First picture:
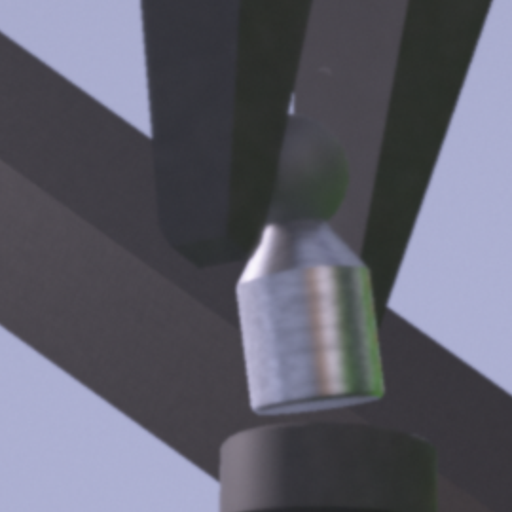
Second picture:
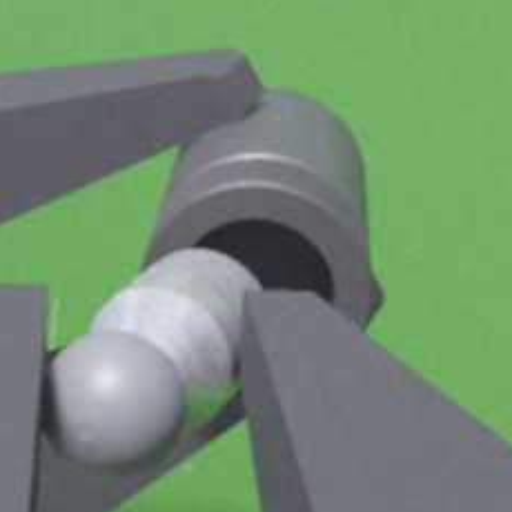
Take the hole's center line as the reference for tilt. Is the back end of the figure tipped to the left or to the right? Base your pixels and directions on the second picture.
left
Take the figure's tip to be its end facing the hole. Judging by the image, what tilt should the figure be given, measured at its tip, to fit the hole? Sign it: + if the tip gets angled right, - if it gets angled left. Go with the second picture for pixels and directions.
-14°
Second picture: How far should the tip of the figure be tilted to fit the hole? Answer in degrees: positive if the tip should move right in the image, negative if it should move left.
-14°
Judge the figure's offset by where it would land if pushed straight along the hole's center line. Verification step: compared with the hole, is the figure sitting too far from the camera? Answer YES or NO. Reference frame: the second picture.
YES
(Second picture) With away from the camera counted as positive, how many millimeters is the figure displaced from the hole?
2 mm
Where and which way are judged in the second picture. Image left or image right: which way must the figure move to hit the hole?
Image right
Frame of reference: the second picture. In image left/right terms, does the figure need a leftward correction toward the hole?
No
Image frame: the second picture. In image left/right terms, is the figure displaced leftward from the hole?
Yes
